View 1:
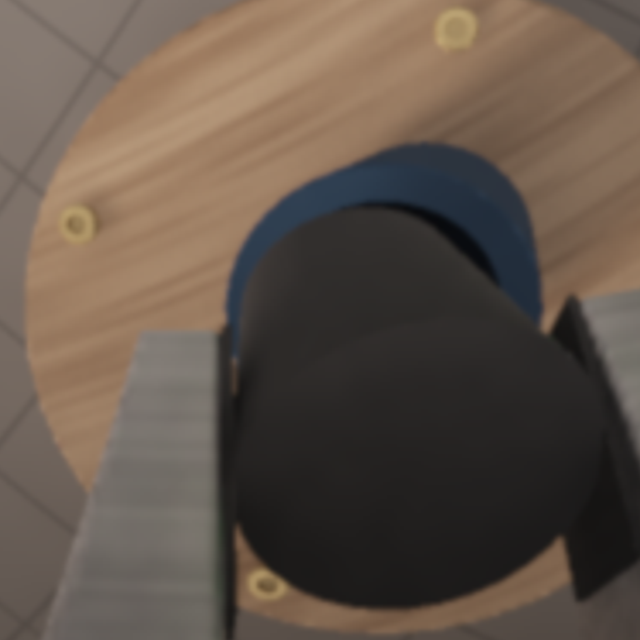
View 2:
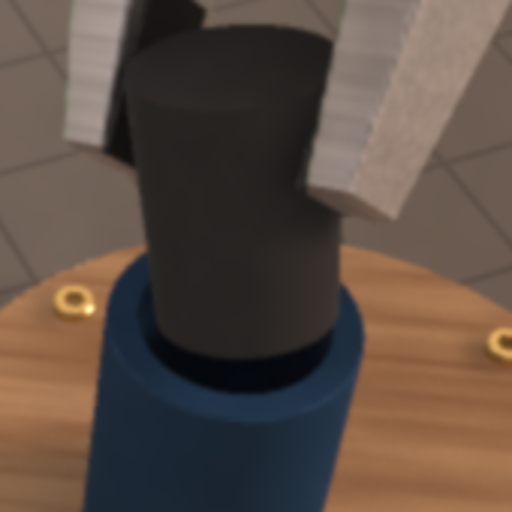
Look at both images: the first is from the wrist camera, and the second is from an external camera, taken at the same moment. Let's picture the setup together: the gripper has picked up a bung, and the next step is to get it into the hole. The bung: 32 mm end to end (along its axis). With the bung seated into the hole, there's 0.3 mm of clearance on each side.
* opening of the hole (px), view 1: (380, 314)
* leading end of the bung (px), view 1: (356, 310)
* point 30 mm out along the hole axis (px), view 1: (324, 399)
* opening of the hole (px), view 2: (235, 321)
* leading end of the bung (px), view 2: (247, 312)
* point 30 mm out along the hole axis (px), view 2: (268, 142)
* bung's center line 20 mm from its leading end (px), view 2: (238, 164)
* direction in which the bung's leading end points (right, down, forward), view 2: [0.13, 0.86, 0.49]
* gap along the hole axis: 3.9 mm
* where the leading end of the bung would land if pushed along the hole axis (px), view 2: (243, 333)
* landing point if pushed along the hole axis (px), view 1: (362, 302)
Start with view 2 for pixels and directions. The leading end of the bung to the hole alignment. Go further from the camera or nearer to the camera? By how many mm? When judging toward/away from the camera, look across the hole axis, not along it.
1.9 mm further
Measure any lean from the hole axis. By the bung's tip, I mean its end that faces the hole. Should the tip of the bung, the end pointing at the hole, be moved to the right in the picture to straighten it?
No
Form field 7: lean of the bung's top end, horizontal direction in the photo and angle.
Left, 12°
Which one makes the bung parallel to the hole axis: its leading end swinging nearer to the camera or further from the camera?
further
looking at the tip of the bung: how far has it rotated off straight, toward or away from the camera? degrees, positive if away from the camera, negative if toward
-16°
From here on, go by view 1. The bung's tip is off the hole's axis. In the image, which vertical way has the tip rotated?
Up
